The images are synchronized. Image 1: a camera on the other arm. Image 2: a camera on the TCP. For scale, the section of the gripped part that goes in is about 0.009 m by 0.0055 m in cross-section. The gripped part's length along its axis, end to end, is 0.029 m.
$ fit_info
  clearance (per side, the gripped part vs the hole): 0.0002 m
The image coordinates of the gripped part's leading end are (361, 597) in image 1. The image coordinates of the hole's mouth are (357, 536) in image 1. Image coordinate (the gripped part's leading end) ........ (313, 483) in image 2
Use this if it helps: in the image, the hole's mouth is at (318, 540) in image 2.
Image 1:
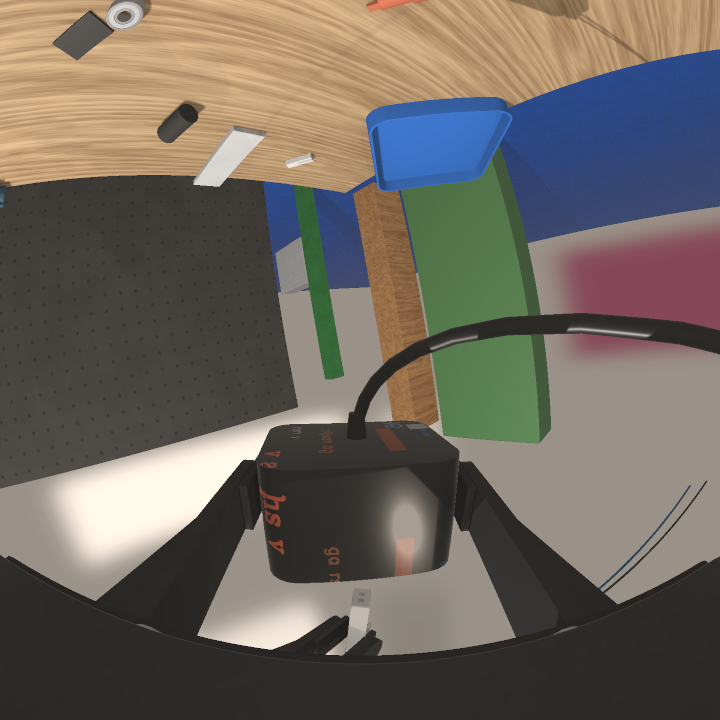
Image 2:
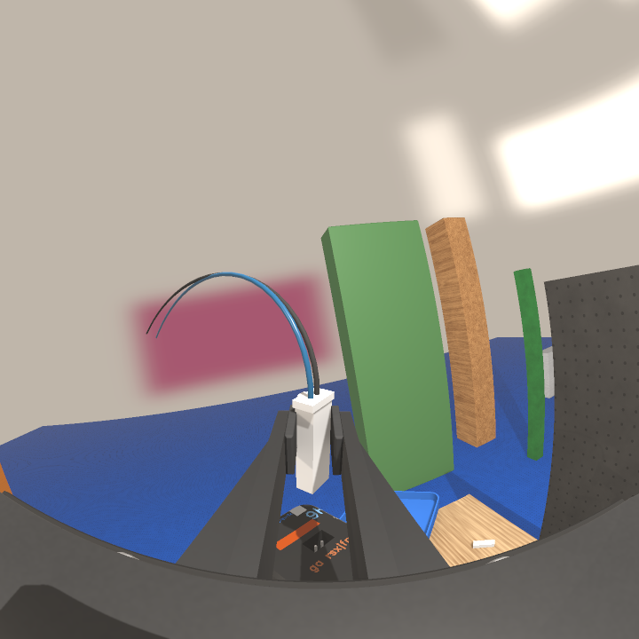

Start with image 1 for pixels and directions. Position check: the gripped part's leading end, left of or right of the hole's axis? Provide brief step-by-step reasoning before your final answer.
Tip at (361, 597), hole at (357, 536)
Gap along the axis ≈ 24.5 mm
Pushed straight in, it lands at (361, 534)
Its miss has a component of 4.0 px right
Scale that way ≈ 3.71 px/mm
Offset = 4.0 / 3.71 = 1.1 mm
Final answer: right
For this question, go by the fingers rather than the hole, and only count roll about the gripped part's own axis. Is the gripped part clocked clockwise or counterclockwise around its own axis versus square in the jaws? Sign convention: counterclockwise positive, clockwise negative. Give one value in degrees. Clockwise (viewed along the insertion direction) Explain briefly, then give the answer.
Across its tip, its midline runs from (352, 596) to (370, 598)
Square in the fingers, that would run from (354, 593) to (368, 600)
So it's rolled about 32° clockwise
Final answer: -32
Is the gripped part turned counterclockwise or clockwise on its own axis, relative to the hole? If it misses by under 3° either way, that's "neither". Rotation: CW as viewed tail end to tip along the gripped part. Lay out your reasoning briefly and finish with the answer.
Across its tip, its midline runs from (352, 596) to (370, 598)
Matched to the hole, that would run from (352, 597) to (370, 596)
So it's rolled about 12° counterclockwise
Final answer: counterclockwise
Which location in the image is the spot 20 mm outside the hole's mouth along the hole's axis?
(357, 588)
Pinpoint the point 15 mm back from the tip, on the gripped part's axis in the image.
(357, 627)
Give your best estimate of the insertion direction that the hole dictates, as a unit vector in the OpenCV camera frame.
[0.00, -1.00, -0.07]
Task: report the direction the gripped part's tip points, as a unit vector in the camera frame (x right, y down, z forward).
[0.08, -0.99, -0.06]
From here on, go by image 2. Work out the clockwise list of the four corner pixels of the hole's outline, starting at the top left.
(301, 543), (321, 529), (334, 537), (314, 552)
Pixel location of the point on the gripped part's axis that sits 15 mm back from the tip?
(313, 442)
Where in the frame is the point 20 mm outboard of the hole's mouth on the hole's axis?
(314, 497)
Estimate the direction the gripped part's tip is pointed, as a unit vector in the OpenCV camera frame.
[-0.02, 0.99, 0.16]
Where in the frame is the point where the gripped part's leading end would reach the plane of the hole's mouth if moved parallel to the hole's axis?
(317, 537)
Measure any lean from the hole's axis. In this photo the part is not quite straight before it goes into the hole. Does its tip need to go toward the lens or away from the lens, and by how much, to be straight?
Toward the lens, 3°
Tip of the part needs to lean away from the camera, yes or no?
No
